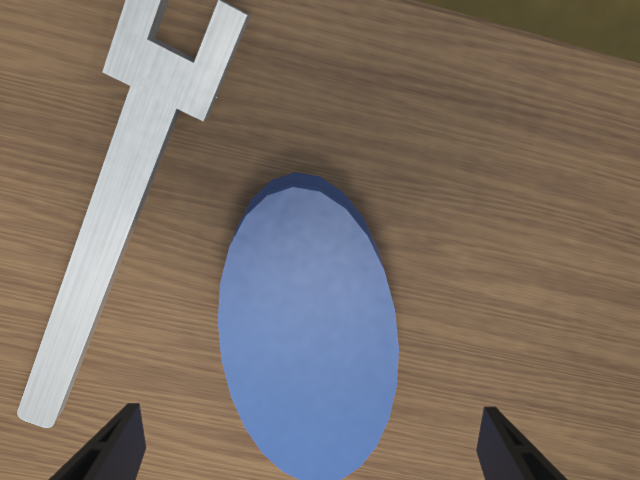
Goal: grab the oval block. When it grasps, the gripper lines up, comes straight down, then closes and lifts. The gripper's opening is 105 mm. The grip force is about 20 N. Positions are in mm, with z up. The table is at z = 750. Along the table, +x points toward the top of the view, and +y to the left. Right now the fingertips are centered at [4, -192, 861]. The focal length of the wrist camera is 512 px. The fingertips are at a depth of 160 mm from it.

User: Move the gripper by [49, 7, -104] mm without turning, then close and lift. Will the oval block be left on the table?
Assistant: Yes.

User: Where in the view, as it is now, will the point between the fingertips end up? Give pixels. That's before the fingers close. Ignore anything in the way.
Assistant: [297, 180]

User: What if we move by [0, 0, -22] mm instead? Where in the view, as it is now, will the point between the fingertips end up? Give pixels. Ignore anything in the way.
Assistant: [312, 382]

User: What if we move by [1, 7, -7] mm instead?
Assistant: [291, 407]

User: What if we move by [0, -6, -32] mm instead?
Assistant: [328, 365]

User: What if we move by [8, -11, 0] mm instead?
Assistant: [346, 406]

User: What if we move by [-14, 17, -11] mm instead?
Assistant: [262, 437]

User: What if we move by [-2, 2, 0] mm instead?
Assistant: [306, 431]

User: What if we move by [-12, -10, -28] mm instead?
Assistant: [340, 397]

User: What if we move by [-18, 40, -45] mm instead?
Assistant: [214, 380]
